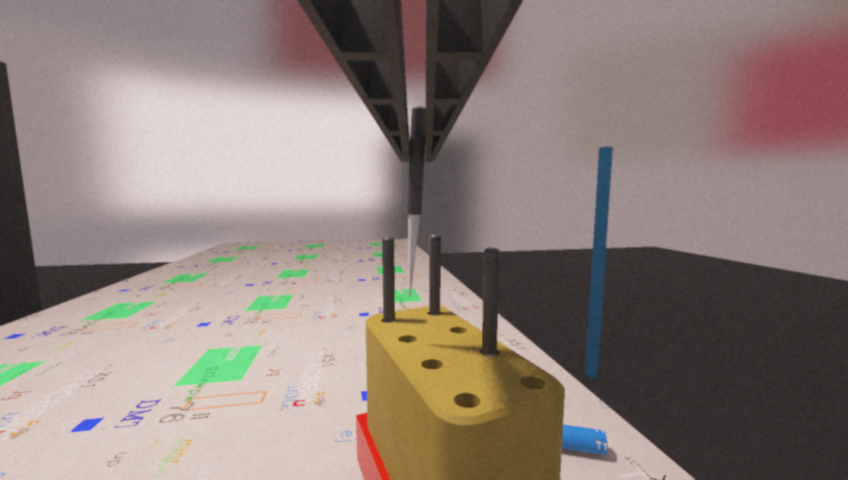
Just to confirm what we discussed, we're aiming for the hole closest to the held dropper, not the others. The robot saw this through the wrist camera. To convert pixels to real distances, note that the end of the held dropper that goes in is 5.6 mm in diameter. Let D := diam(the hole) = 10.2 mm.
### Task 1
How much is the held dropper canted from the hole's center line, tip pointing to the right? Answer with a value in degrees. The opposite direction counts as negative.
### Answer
-3.1
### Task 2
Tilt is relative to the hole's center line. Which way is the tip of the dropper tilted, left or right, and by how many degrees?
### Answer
Left, 3.1 degrees
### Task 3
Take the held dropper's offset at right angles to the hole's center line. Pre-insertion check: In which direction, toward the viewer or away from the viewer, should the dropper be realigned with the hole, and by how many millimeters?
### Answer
Away from the viewer, 5.0 mm
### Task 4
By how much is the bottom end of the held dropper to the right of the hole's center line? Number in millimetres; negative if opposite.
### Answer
1.4
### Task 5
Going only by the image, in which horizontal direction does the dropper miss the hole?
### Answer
Rightward
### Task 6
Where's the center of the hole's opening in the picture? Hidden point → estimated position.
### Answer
[407, 338]
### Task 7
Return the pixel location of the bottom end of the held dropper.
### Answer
[409, 297]
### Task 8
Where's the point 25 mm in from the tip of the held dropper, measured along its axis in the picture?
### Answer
[412, 249]
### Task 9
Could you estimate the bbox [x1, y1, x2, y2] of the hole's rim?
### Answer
[397, 335, 416, 342]
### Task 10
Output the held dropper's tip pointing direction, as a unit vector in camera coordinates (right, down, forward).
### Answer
[-0.05, 0.99, 0.13]
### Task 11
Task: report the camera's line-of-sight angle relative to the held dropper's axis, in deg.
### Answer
73.4
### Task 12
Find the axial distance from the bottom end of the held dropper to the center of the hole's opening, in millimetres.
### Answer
24.6
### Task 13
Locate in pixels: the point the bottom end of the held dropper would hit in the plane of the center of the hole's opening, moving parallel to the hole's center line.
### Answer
[410, 342]
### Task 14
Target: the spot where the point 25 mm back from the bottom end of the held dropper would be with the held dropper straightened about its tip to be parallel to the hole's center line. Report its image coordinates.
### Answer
[409, 249]
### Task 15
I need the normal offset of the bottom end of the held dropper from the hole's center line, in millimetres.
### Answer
5.2
